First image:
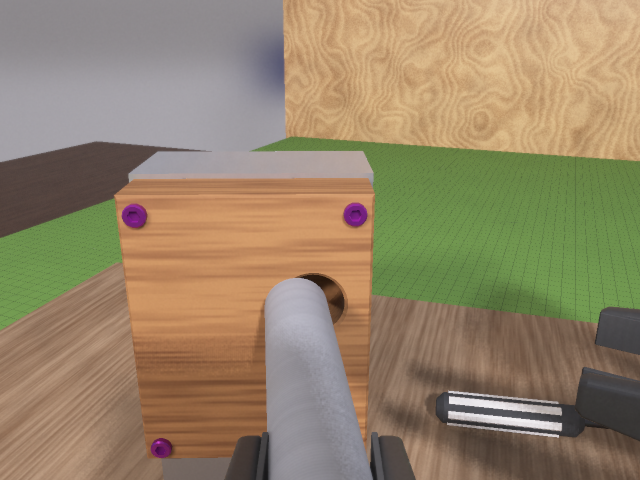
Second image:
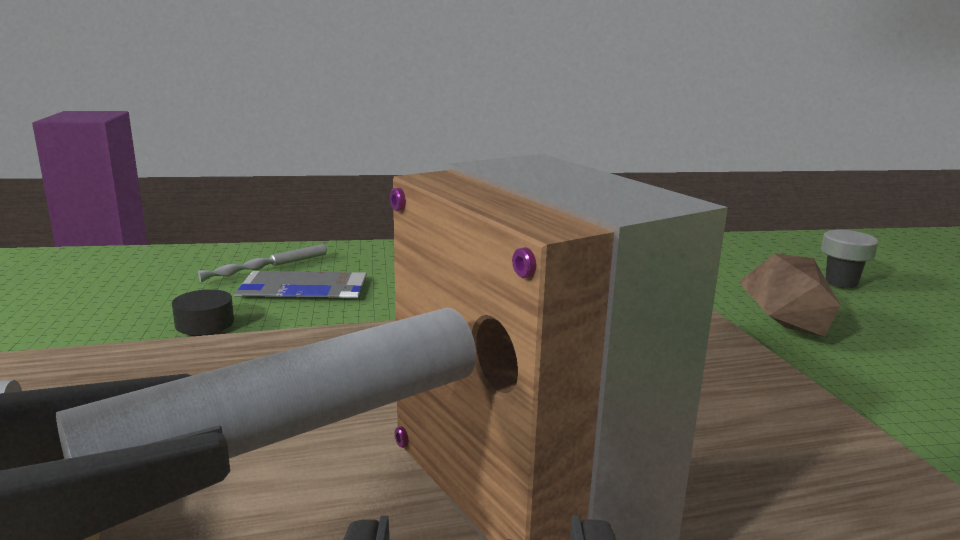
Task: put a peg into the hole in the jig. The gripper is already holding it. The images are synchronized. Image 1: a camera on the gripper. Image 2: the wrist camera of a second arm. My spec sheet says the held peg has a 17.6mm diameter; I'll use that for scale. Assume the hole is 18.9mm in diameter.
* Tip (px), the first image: (296, 306)
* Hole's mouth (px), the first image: (313, 305)
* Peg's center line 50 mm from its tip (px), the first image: (311, 418)
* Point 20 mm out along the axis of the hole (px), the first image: (313, 338)
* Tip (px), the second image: (454, 343)
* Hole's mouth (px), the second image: (493, 356)
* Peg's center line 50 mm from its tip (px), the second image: (253, 404)
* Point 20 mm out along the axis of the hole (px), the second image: (421, 376)
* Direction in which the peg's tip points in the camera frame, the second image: [0.80, -0.19, 0.58]
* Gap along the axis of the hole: 8.3 mm
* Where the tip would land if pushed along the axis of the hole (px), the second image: (482, 335)
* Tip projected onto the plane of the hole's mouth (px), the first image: (296, 294)
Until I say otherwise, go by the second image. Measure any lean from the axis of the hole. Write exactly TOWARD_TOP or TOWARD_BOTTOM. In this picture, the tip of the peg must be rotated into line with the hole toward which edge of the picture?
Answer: TOWARD_BOTTOM
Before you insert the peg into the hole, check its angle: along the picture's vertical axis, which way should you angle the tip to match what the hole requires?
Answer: Down
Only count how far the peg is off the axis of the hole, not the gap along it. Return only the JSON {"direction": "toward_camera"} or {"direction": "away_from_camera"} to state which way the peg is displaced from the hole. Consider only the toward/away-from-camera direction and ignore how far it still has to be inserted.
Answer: {"direction": "away_from_camera"}
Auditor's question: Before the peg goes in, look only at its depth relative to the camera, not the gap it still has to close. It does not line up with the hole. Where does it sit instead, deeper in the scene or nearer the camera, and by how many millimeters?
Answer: Deeper in the scene, 2.3 mm
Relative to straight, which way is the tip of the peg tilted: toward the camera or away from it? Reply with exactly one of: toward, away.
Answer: away
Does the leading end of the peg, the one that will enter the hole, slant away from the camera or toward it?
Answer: away
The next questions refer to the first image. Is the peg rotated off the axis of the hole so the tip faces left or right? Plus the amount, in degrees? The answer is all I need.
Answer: Left, 5 deg
